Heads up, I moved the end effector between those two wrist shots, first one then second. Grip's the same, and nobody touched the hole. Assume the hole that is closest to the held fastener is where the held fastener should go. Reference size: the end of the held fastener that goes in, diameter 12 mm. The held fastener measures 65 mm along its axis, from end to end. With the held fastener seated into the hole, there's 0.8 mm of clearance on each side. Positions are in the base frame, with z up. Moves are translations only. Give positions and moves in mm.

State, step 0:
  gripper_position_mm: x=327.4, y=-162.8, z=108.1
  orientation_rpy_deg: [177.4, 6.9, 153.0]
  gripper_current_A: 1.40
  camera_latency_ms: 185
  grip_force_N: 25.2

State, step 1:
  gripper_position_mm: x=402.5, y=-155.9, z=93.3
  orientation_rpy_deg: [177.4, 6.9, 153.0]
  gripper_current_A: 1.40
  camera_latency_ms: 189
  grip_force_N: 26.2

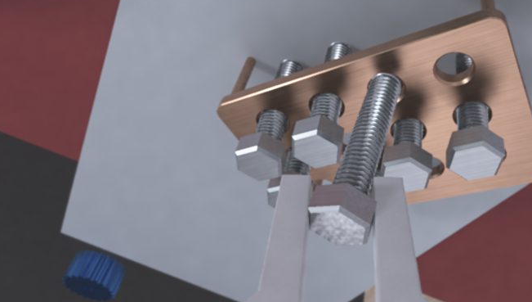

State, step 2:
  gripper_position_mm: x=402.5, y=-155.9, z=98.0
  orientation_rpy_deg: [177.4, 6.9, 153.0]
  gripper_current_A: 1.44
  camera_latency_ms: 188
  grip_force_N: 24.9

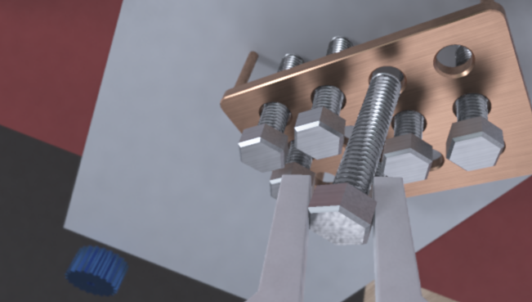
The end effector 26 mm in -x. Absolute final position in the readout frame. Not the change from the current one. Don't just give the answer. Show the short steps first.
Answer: Now at x=402.5, y=-155.9, z=98.0
Move by x=-26.0, y=0.0, z=0.0
x: 402.5 - 26.0 = 376.5
y: -155.9 + 0.0 = -155.9
z: 98.0 + 0.0 = 98.0
Final answer: x=376.5, y=-155.9, z=98.0

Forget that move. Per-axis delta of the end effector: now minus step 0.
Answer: x=75.1, y=6.9, z=-10.1

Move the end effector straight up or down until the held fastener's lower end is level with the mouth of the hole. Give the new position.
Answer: x=402.5, y=-155.9, z=87.4

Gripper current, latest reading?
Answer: 1.44 A
